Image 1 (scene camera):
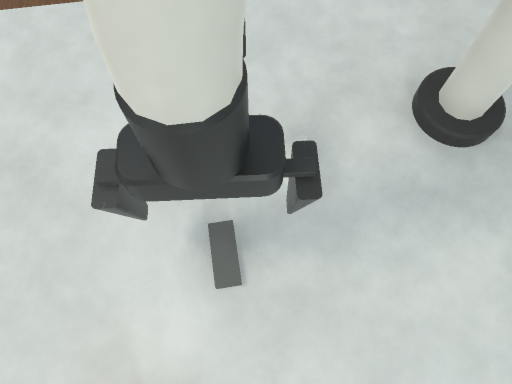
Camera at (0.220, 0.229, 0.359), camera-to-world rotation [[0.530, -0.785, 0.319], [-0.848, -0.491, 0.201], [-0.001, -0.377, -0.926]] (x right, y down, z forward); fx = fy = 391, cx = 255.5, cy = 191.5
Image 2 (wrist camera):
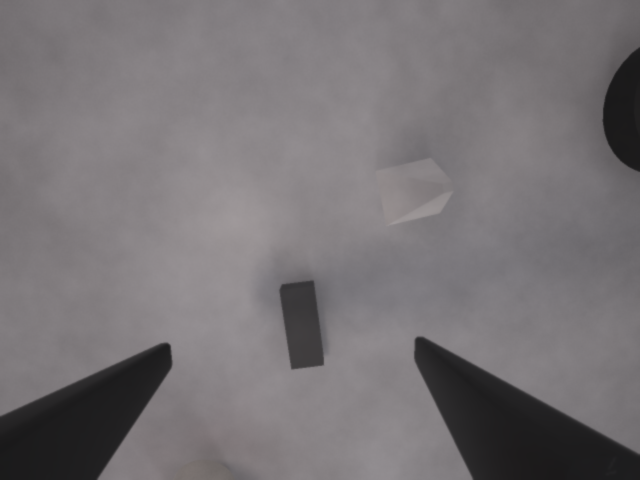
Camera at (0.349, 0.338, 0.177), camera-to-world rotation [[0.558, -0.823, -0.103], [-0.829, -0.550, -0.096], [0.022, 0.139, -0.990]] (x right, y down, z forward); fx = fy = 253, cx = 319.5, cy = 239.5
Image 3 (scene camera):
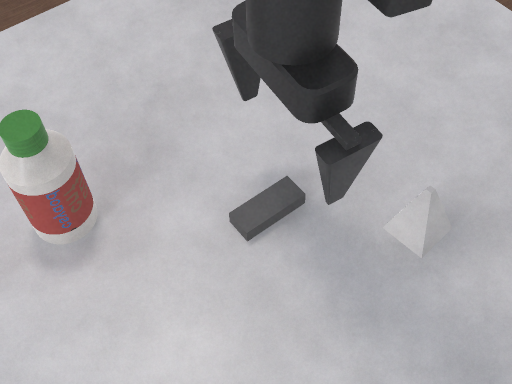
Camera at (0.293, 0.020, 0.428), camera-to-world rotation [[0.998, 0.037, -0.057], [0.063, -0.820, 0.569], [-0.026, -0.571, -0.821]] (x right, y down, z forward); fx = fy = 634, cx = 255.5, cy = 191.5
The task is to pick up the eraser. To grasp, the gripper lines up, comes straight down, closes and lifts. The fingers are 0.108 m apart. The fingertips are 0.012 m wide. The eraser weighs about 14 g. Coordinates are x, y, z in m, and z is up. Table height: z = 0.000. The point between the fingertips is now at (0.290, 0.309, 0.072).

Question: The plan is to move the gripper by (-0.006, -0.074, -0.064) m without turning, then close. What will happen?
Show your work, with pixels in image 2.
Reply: Open fingertips: (308, 360) and (456, 357)
Their height above the table: 0.008 m
Way in: a finger hits the eraser at (307, 358).
Answer: A finger hits the eraser on the way in.
